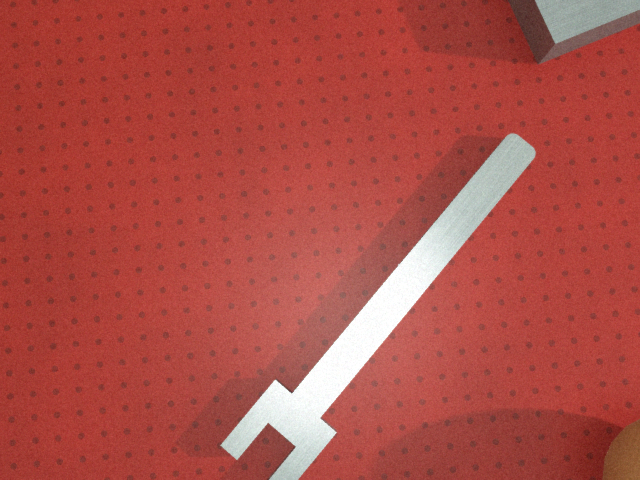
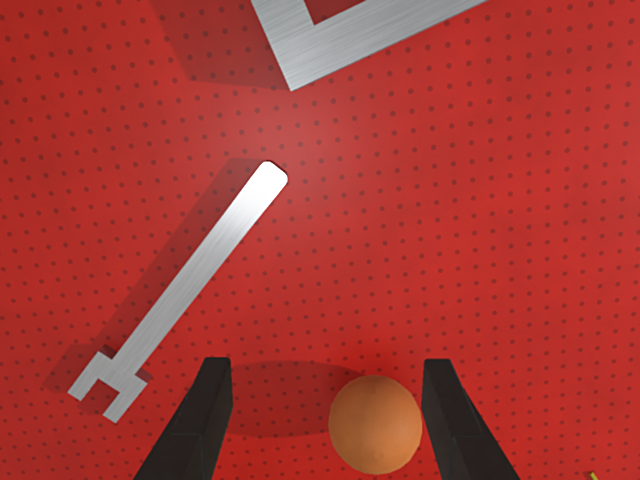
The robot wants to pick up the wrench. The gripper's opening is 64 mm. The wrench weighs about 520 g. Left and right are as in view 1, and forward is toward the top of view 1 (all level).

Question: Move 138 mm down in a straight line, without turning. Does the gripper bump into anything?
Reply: No
